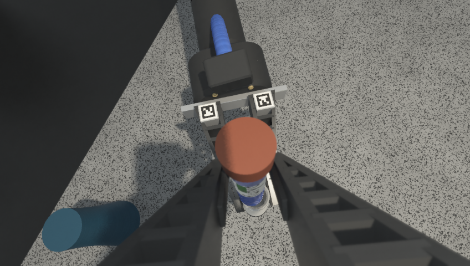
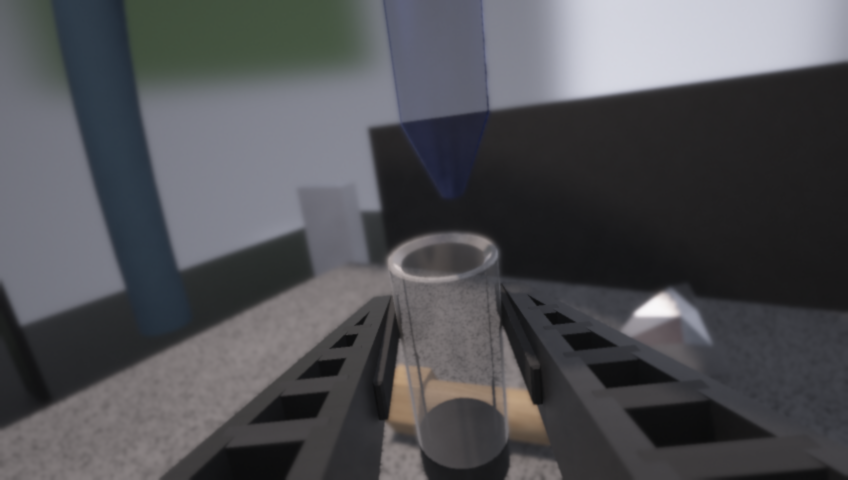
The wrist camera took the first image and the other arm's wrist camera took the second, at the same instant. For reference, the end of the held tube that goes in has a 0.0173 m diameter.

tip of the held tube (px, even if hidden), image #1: (251, 197)
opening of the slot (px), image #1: (255, 195)
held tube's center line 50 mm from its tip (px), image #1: (249, 182)
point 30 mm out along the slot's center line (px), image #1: (255, 188)
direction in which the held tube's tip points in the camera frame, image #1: [0.08, 0.41, 0.91]
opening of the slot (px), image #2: (441, 253)
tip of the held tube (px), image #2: (452, 195)
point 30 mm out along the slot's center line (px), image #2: (424, 107)
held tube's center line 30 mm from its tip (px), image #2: (436, 34)
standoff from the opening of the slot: 11.9 mm
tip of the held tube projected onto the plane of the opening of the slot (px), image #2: (457, 247)
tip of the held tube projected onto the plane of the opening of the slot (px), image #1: (251, 199)
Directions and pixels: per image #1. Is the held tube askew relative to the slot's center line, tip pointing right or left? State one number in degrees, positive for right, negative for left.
0.0
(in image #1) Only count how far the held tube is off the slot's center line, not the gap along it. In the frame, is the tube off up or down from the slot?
down
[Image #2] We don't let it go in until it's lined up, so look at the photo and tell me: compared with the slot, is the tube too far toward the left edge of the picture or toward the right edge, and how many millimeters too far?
Toward the right edge, 3.5 mm
